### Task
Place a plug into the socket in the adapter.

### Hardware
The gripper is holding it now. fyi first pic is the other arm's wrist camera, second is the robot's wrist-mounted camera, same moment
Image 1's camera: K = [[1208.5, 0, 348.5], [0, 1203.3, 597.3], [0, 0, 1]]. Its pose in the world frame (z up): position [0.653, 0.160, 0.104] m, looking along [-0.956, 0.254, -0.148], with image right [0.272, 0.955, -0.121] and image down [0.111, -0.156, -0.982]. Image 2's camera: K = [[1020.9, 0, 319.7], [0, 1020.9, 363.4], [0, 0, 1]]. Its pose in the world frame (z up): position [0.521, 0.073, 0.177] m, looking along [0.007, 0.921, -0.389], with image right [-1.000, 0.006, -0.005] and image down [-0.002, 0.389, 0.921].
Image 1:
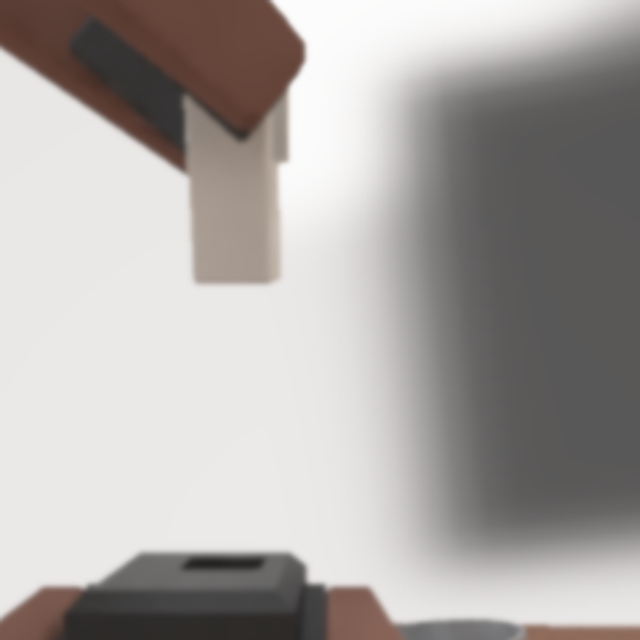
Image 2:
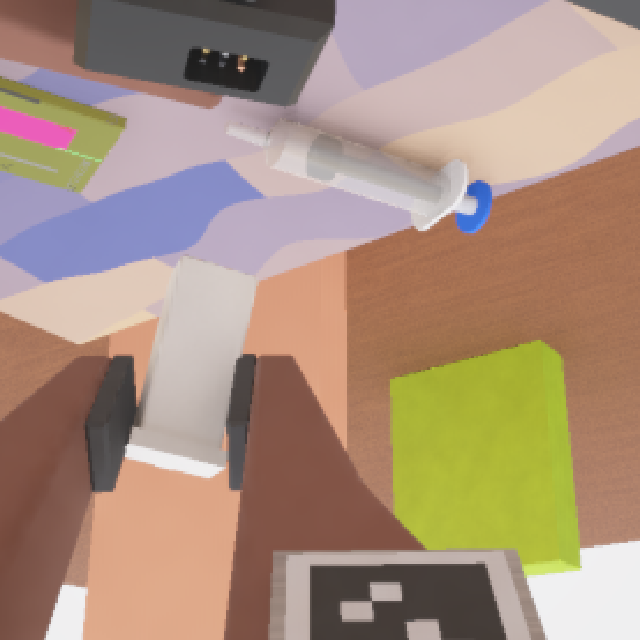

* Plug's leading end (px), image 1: (238, 282)
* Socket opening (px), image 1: (224, 563)
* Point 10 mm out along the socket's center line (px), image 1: (222, 462)
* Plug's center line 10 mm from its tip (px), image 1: (235, 173)
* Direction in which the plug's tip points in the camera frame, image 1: [0.00, 0.96, 0.30]
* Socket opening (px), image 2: (225, 70)
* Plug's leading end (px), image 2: (214, 274)
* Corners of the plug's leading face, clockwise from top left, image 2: (182, 252), (260, 276), (244, 295), (170, 273)
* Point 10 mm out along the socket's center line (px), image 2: (219, 139)
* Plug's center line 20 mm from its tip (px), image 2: (178, 429)
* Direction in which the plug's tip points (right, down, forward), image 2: [0.18, -0.93, 0.32]
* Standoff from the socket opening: 27.5 mm
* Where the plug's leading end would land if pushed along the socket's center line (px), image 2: (230, 78)
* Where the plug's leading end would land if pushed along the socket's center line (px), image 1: (242, 561)

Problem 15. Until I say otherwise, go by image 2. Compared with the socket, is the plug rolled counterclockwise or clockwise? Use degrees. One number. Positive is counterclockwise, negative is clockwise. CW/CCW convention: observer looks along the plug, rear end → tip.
-4

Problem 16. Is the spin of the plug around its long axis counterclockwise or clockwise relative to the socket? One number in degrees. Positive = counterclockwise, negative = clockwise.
-4

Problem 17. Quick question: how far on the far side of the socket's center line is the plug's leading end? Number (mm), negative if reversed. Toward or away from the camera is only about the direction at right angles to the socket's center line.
+1.9

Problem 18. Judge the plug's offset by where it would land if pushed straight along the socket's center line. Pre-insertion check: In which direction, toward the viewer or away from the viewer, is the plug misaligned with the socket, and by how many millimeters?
Away from the viewer, 1.9 mm

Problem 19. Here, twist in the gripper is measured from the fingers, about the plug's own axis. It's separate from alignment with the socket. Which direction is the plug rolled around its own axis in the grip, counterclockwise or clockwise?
Clockwise

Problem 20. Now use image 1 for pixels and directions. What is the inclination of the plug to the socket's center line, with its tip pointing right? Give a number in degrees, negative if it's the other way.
+1
